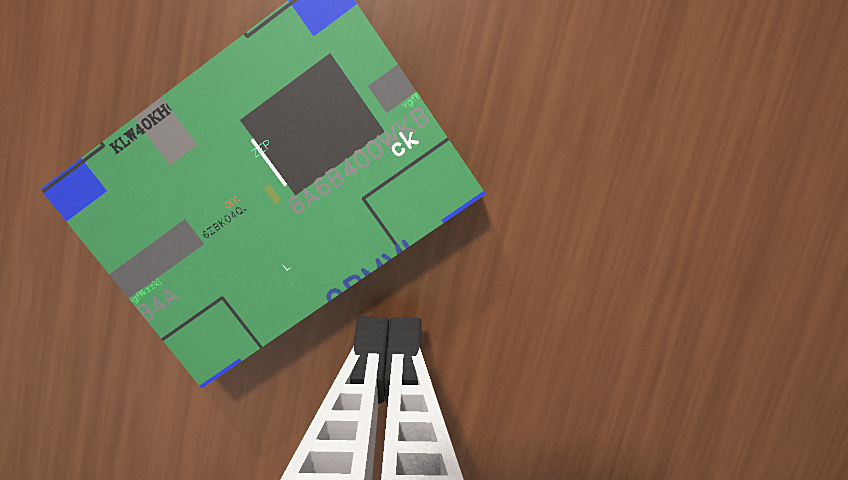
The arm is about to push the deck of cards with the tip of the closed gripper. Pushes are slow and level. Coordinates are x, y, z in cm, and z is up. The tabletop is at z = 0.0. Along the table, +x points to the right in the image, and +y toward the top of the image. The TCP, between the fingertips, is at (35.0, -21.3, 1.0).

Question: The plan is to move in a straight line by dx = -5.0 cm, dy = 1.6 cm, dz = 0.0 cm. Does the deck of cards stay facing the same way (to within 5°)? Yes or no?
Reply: No
